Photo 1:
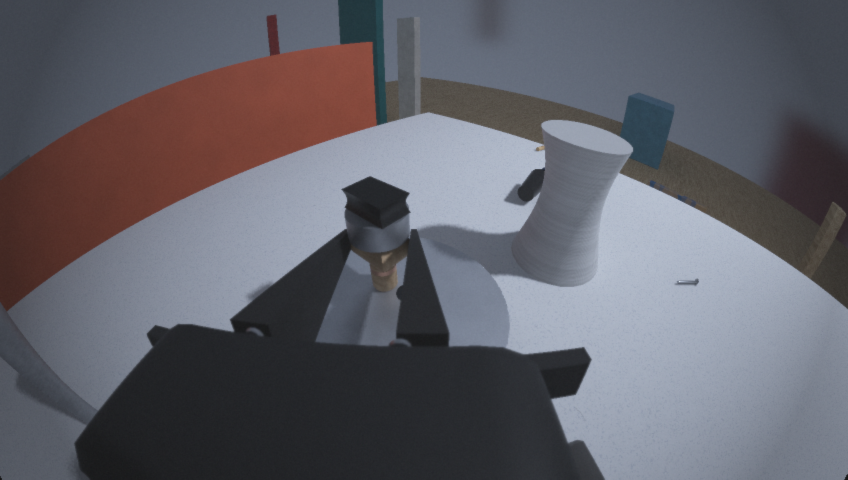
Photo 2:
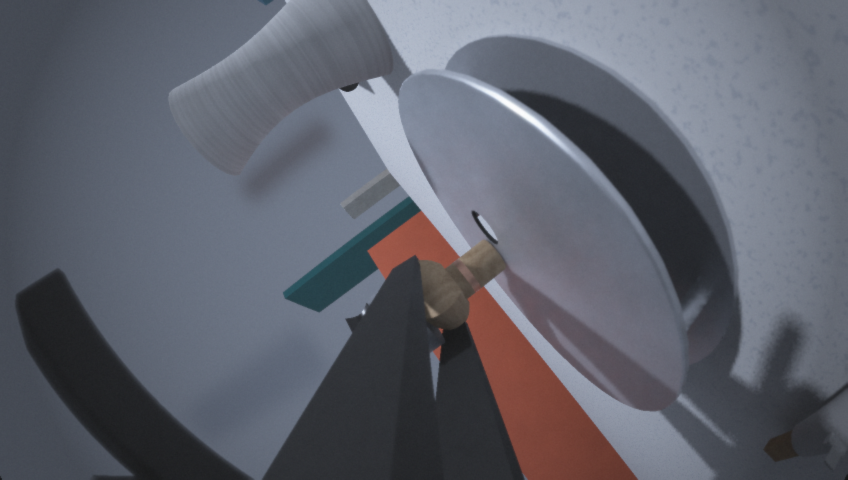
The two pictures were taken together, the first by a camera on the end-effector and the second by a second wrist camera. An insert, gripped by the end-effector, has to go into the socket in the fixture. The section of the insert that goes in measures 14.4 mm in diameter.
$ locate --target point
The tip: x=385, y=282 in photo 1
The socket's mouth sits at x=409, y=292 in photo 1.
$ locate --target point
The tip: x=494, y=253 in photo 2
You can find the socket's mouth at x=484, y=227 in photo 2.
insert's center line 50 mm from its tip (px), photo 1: x=376, y=207
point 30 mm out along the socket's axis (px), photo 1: x=407, y=251
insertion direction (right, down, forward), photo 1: [0.00, 0.81, 0.59]
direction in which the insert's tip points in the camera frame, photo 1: [0.01, 0.81, 0.59]
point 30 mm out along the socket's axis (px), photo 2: x=414, y=280
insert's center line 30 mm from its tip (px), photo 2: x=432, y=301
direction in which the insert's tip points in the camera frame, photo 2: [0.80, -0.60, 0.05]
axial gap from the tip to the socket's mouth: 0 mm
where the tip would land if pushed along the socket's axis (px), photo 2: x=495, y=253
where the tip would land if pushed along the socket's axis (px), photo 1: x=385, y=283
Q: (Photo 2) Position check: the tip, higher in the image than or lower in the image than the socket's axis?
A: lower
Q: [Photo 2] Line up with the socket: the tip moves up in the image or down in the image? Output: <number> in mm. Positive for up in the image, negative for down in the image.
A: 10
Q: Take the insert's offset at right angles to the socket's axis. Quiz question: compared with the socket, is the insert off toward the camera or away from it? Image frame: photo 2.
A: Away from it
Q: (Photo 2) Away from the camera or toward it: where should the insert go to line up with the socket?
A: Toward it
